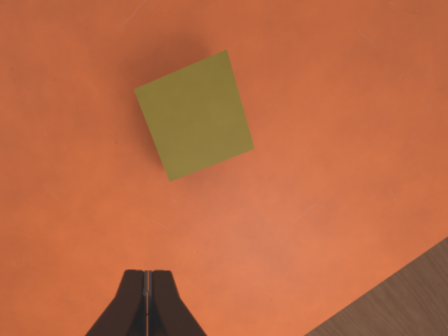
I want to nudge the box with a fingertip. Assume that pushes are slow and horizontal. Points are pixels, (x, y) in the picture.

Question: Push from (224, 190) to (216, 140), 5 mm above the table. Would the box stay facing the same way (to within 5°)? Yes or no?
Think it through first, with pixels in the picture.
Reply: In the picture, it goes mostly up.
The center of mass is at (192, 119).
The push's line passes right of the center of mass.
Pushing up, right of the center of mass, turns it counterclockwise.
Answer: No
